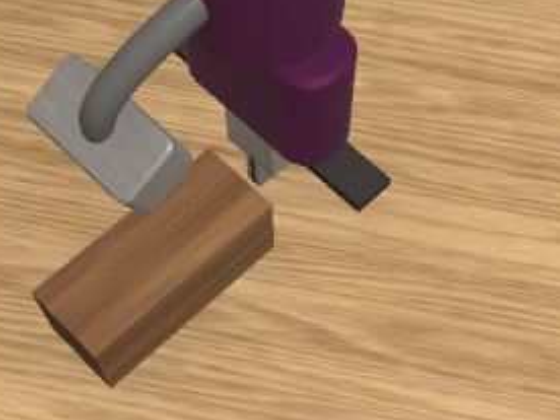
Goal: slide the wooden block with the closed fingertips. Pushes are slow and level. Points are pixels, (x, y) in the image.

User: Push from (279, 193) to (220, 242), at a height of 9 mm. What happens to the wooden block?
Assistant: It slides along with almost no turn.
